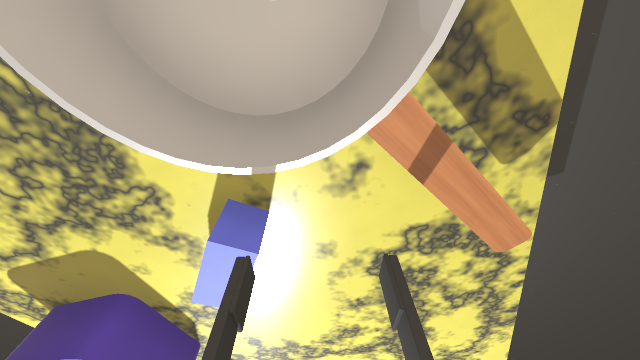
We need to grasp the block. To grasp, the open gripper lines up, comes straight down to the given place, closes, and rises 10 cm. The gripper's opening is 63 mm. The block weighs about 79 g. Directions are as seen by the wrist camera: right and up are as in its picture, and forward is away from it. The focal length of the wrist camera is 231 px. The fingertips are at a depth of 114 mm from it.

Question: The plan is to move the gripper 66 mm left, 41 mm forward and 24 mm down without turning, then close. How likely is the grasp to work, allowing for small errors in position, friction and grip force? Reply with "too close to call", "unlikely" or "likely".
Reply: too close to call

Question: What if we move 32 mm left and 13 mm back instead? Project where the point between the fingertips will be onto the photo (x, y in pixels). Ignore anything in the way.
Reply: [244, 277]

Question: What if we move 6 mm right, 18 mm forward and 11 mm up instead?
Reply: [328, 234]

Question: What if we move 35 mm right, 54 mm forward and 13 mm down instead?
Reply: [365, 255]
